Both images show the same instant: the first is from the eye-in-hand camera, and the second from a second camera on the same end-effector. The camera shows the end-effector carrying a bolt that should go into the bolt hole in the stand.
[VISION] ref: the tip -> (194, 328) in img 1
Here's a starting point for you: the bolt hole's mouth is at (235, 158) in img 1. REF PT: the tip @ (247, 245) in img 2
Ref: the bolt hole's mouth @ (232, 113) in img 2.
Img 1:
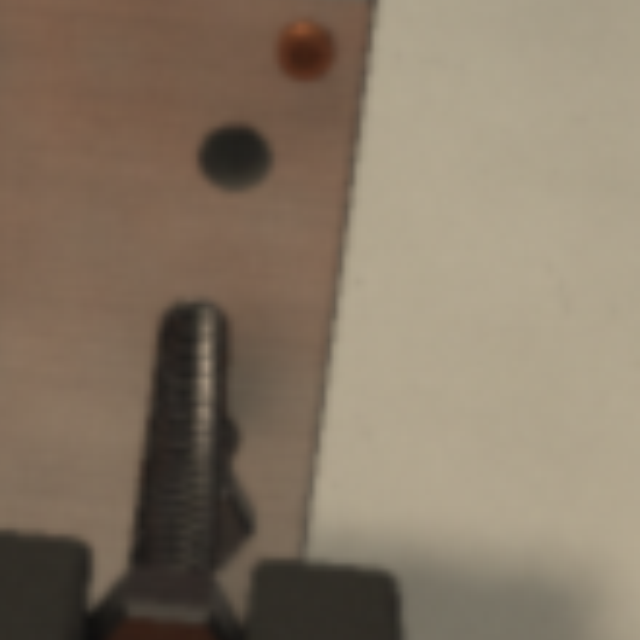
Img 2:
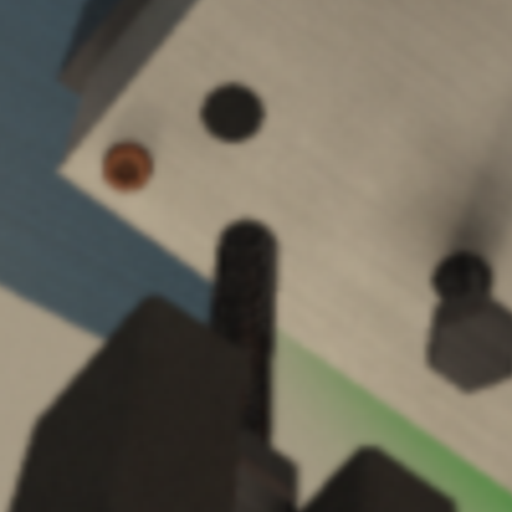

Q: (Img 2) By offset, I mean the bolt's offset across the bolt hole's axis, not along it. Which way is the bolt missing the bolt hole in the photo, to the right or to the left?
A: It's missing it to the right.

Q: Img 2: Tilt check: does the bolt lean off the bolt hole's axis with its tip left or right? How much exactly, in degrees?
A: 0°
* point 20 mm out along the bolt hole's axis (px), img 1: (228, 262)
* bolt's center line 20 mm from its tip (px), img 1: (180, 475)
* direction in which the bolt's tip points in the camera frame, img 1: [0.03, -0.31, 0.95]
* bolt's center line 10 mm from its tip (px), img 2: (243, 301)
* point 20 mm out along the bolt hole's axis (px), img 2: (224, 197)
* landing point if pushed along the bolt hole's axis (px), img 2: (256, 116)
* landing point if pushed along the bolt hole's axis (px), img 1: (210, 167)

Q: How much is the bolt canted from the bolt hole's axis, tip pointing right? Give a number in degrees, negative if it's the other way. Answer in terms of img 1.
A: 0
